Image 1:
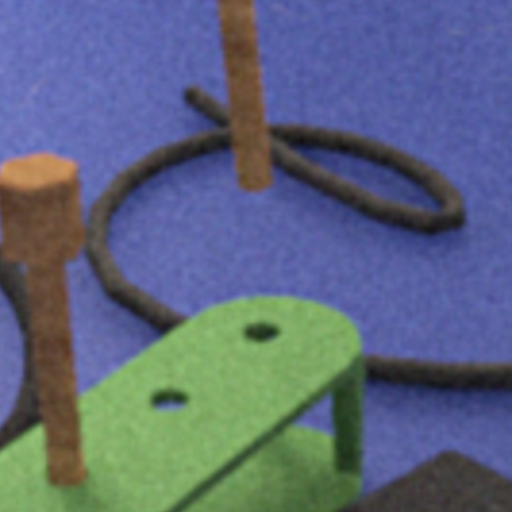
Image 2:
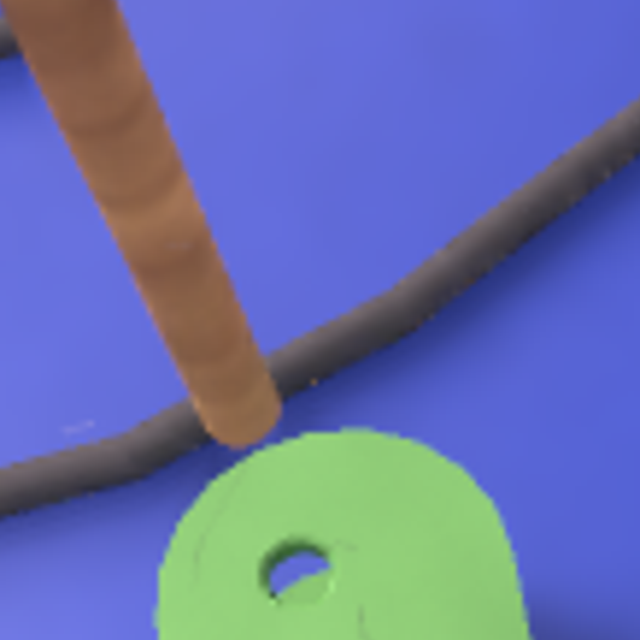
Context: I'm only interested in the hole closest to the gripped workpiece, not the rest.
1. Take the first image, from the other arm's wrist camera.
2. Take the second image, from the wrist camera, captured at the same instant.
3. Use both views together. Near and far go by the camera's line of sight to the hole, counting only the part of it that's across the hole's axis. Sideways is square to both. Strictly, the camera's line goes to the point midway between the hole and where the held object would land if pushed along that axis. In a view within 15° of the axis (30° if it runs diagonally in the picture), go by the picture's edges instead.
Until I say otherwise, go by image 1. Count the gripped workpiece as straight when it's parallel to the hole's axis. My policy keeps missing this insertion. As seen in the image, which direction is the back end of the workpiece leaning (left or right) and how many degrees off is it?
Left, 3 degrees
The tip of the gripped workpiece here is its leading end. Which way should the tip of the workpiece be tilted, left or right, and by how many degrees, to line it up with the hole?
Left, 3 degrees
